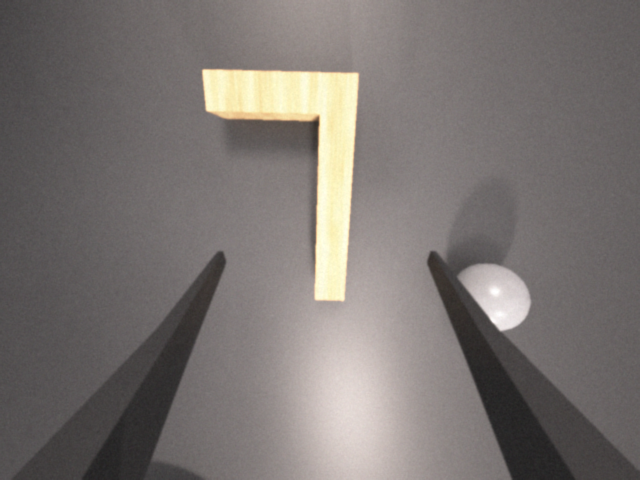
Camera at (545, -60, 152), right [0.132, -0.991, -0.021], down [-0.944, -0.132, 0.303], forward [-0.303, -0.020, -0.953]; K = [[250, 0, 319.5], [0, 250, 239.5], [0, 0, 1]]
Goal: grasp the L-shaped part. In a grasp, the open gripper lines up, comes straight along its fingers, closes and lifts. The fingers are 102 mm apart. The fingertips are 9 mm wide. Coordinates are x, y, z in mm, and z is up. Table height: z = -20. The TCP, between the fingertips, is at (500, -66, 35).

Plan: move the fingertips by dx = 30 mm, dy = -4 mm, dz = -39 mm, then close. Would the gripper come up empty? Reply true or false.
false

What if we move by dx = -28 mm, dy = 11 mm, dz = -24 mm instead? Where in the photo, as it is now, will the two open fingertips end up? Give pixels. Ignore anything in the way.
(221, 281) and (384, 281)

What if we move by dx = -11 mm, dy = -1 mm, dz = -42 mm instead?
(250, 248) and (401, 248)

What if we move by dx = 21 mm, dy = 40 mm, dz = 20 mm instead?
(107, 213) and (362, 212)

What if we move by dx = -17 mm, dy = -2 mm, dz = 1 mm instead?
(227, 288) and (425, 289)

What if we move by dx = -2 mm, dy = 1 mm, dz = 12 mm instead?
(211, 268) and (435, 268)

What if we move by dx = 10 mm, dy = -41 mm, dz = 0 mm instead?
(306, 248) and (515, 247)

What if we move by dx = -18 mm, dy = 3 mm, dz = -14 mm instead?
(227, 274) and (405, 275)
